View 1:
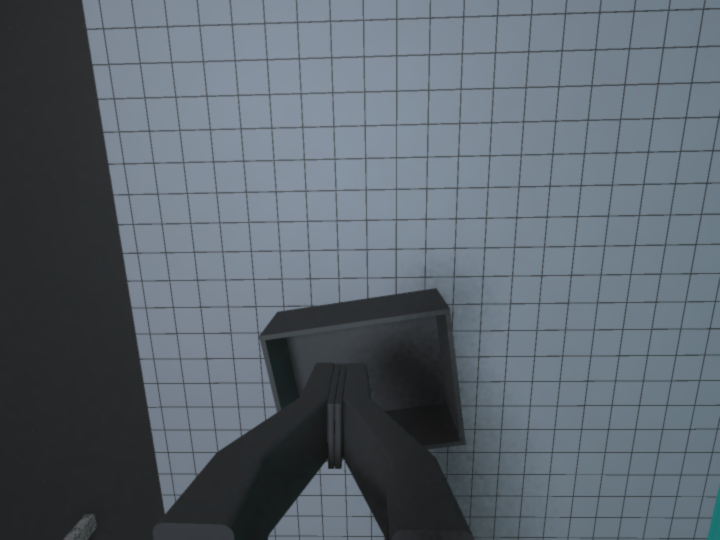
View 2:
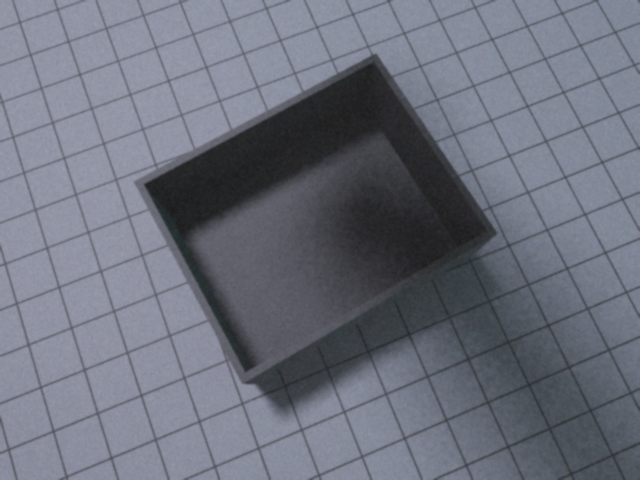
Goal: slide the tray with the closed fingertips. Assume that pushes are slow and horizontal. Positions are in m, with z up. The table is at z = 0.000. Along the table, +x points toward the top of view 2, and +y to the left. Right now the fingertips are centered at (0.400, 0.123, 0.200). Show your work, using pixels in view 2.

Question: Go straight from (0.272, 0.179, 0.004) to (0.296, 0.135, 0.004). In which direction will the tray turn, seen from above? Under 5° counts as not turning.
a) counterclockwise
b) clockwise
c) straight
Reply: Center of mass: (314, 225)
Path: (156, 317) to (232, 276)
The line of the push goes through the center of mass.
That leaves almost no lever to turn it.
Answer: c
